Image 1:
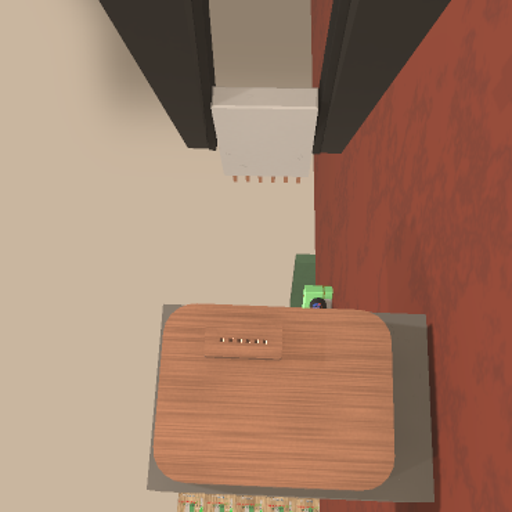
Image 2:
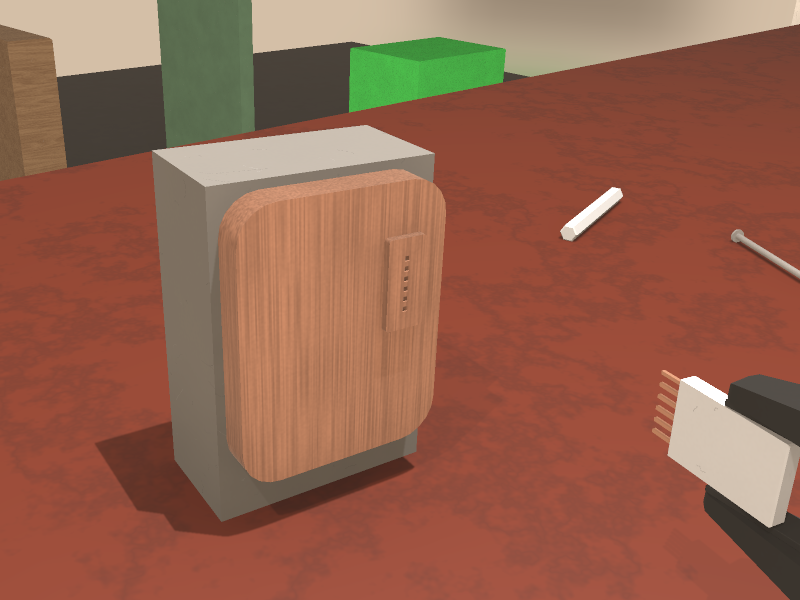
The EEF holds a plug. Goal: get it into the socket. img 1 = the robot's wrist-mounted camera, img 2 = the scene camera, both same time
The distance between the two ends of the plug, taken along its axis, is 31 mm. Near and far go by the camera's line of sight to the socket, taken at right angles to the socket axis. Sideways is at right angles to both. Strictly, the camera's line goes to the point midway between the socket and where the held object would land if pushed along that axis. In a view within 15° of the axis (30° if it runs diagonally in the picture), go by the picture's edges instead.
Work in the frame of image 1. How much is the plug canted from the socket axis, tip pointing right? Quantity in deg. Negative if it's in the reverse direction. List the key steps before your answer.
Tip at [266, 180]
30 mm back along its center line: [264, 98]
If it were straight, that would be at [272, 77]
The difference has a component of 7.2 px left
At about 6.53 px/mm, that's 7.2 / 6.53 = 1.1 mm
Its back end leans asin(1.1 / 30) = 2° that way, so its tip points right
Final answer: +2
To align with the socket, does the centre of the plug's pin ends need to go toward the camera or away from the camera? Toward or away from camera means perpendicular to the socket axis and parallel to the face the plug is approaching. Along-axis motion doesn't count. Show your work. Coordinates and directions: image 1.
Image 1: tip at [266, 180], socket at [243, 340]
Image 2: tip at [658, 401], socket at [406, 284]
Let g be the gap along the axis, d the offset away from image 1's camera, and s the offset to the right in image 1
s ≈ 5.2 mm
In image 1 it looks 32.3 mm out along the axis: 0.27 g + 0.96 d - 0.05 s = 32.3
In image 2 it looks 53.0 mm out along the axis: 0.67 g + 0.58 d + 0.46 s = 53.0
Solving: g = 61.0 mm, d = 16.8 mm
Final answer: Toward
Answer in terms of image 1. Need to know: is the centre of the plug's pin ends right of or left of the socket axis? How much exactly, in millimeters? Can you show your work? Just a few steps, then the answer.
Tip at [266, 180], socket at [243, 340]
Gap along the axis ≈ 60.7 mm
Pushed straight in, it lands at [261, 286]
Its miss has a component of 17.3 px right
Scale that way ≈ 3.34 px/mm
Offset = 17.3 / 3.34 = 5.2 mm
Final answer: Right, 5.2 mm
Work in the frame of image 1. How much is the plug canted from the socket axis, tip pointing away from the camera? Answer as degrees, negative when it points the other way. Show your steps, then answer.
If it were straight, the plug would be seen about 31° from end-on
It's seen about 24° from end-on
Its back end leans 31 - 24 = 7° toward the camera, so its tip points away from the camera
Final answer: +7
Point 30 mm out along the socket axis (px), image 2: [489, 336]
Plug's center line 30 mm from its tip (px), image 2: [784, 483]
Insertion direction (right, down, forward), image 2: [-0.56, -0.37, 0.74]
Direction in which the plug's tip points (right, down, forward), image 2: [-0.46, -0.36, 0.81]
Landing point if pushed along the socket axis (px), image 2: [463, 287]
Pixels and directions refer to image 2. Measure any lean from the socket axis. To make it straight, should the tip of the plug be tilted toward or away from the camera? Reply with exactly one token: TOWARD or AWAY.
TOWARD
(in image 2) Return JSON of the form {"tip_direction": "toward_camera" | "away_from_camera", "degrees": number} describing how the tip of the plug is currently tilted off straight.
{"tip_direction": "away_from_camera", "degrees": 7}
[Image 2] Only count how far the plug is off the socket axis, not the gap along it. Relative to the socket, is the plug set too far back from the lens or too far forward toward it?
Too far back from the lens, 16.7 mm.
